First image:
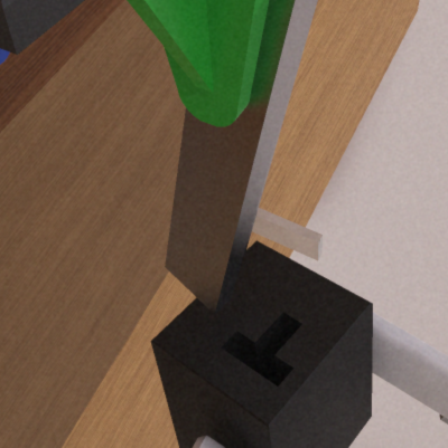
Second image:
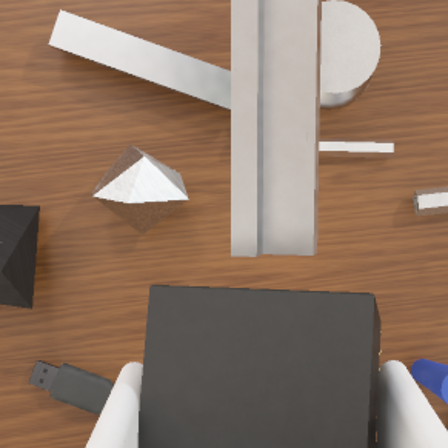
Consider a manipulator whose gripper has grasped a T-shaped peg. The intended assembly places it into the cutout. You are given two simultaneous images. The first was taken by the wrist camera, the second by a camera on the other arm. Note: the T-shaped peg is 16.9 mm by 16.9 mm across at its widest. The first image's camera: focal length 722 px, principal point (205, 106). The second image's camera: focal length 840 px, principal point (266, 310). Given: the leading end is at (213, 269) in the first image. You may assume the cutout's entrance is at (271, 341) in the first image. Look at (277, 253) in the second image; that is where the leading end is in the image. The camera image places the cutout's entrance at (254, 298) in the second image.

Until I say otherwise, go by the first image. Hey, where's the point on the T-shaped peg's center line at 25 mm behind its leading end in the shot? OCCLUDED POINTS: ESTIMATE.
(226, 211)
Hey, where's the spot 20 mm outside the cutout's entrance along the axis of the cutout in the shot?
(264, 286)
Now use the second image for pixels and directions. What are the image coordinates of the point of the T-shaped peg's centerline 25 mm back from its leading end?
(278, 137)
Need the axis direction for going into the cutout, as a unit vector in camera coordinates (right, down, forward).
[-0.07, 0.99, -0.14]
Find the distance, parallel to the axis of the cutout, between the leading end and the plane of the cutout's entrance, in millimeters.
13.2 mm
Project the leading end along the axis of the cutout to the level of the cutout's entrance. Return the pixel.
(273, 311)
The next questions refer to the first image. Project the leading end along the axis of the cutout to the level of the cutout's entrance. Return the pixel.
(219, 304)
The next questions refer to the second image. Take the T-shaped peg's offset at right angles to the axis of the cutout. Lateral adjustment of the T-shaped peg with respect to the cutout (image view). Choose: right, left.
Left
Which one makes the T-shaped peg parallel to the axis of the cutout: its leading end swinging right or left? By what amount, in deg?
Left, 3°
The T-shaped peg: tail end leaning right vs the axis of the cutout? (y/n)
No
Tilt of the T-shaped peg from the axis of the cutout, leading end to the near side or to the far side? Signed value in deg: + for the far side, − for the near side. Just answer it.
18
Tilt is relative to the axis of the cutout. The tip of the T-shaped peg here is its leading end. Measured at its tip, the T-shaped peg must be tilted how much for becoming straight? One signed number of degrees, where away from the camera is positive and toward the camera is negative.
-18°
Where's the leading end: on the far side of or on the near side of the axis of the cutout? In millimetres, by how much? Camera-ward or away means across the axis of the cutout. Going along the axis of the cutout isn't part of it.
Far side, 17.1 mm
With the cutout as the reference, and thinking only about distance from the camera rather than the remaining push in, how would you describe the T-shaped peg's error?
Further from the camera than the target
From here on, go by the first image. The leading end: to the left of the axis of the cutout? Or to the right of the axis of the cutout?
Left
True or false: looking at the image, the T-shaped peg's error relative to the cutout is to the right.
False
